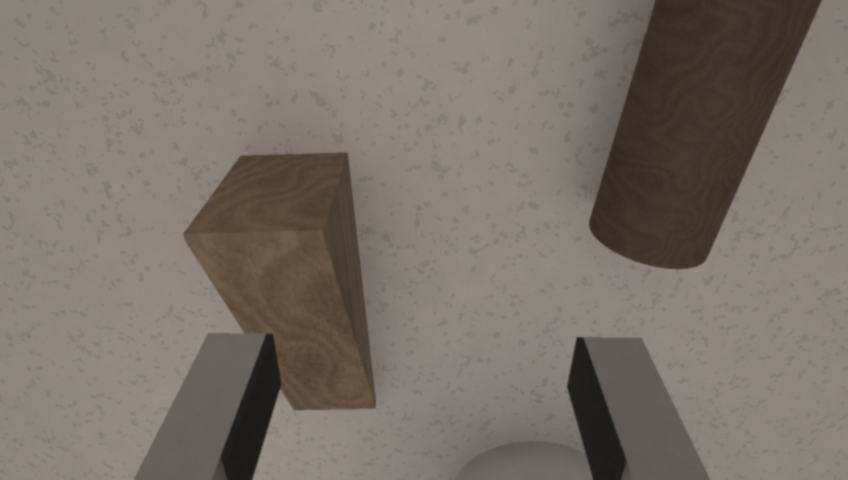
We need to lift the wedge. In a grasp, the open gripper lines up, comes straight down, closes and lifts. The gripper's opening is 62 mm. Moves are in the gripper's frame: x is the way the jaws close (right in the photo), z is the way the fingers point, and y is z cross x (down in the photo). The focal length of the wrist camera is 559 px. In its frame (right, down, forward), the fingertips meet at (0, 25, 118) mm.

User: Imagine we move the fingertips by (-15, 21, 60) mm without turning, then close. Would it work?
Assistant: No
